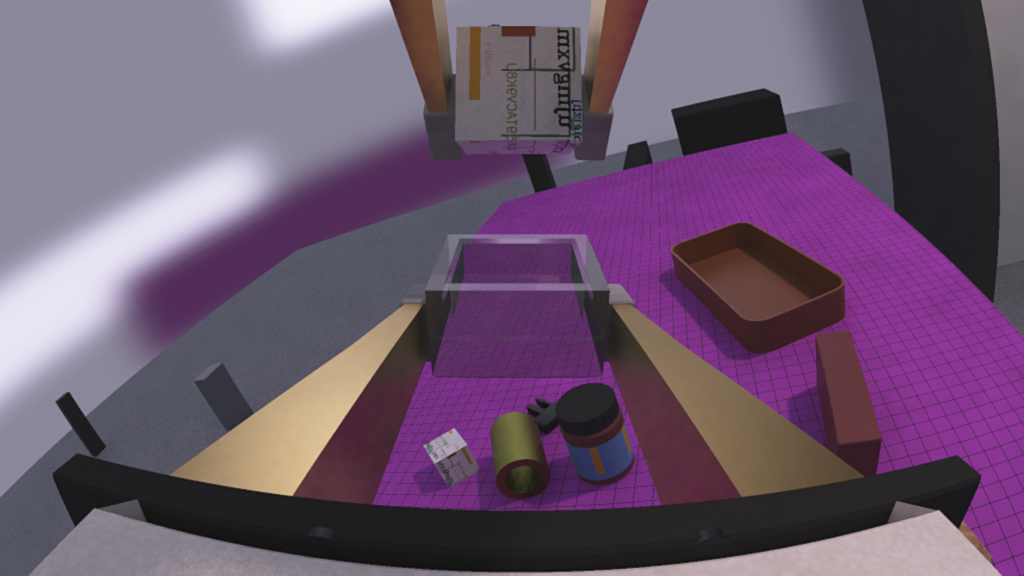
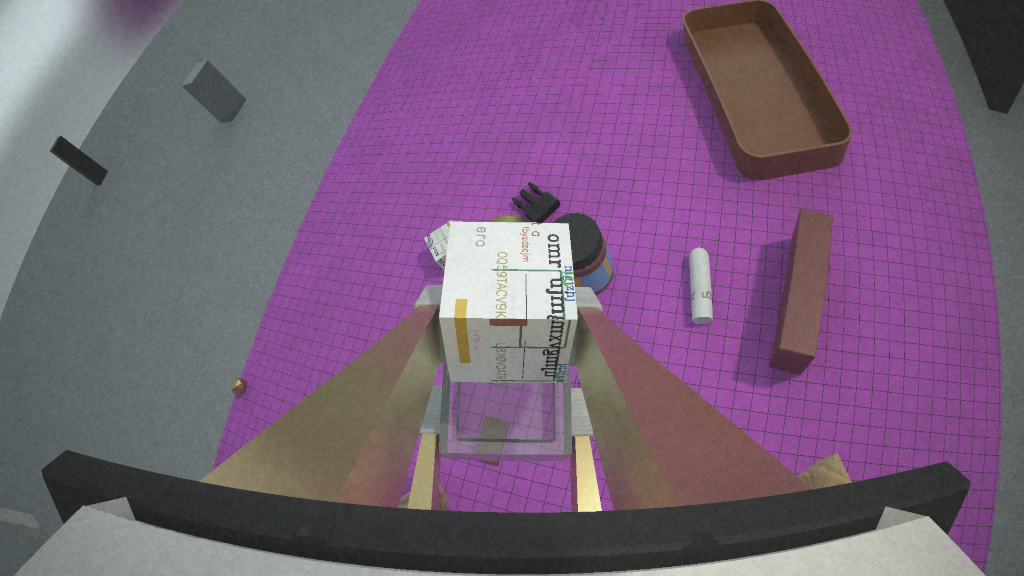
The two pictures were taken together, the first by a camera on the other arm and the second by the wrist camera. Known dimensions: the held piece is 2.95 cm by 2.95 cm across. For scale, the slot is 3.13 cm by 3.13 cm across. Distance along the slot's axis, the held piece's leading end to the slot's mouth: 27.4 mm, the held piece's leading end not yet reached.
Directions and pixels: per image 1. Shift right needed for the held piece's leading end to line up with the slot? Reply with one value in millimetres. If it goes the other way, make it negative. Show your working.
Leading end at [518, 147], slot at [517, 258]
Gap along the axis ≈ 27.4 mm
Pushed straight in, it lands at [518, 247]
Its miss has a component of 0.9 px right
Scale that way ≈ 3.75 px/mm
Offset = 0.9 / 3.75 = 0.2 mm
Final answer: -0.2
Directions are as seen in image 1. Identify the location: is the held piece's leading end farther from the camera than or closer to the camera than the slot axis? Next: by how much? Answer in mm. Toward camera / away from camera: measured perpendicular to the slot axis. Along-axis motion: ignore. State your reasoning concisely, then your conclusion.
Image 1: leading end at [518, 147], slot at [517, 258]
Image 2: leading end at [507, 335], slot at [506, 390]
Let g be the gap along the axis, d the offset away from image 1's camera, and s the offset to the right in image 1
s ≈ 0.2 mm
In image 1 it looks 28.8 mm out along the axis: 0.94 g + 0.34 d = 28.8
In image 2 it looks 15.0 mm out along the axis: 0.23 g + 0.97 d - 0.01 s = 15.0
Solving: g = 27.4 mm, d = 9.0 mm
Final answer: 9.0 mm farther
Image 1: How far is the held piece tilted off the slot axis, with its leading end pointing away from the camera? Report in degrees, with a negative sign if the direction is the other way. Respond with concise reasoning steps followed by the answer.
If it were straight, the held piece would be seen about 82° from end-on
It's seen about 97° from end-on
Its tail end leans 97 - 82 = 15° farther from the camera, so its leading end points closer to the camera
Final answer: -15
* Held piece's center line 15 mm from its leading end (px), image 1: [518, 92]
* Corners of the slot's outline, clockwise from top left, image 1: [463, 239], [571, 239], [585, 281], [449, 281]
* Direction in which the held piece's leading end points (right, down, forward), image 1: [0.00, 0.99, 0.15]
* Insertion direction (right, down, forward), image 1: [0.00, 0.92, 0.40]
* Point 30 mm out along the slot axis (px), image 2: [506, 364]
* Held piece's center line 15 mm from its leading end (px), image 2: [508, 301]
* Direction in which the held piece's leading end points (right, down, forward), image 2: [-0.02, 0.63, 0.78]
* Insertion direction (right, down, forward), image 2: [-0.01, 0.41, 0.91]
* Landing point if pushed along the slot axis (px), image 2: [507, 363]
